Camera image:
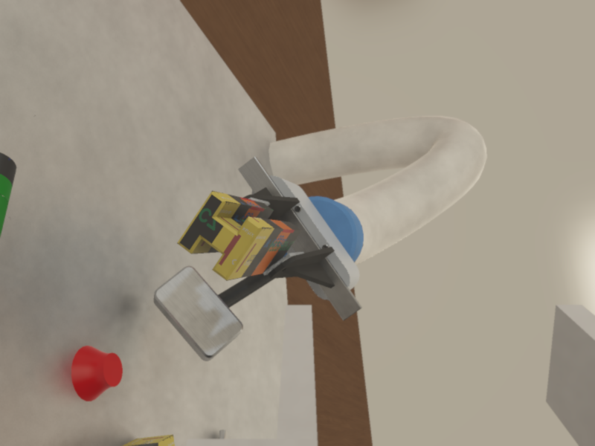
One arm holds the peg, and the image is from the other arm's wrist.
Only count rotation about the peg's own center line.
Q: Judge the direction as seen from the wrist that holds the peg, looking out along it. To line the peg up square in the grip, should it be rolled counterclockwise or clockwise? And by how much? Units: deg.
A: counterclockwise, 19°
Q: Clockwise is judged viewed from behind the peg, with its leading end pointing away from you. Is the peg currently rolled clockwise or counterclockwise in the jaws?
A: clockwise
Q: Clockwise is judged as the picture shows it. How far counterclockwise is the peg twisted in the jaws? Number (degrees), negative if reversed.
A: 19
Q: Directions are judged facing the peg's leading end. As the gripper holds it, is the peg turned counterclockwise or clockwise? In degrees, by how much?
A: counterclockwise, 19°
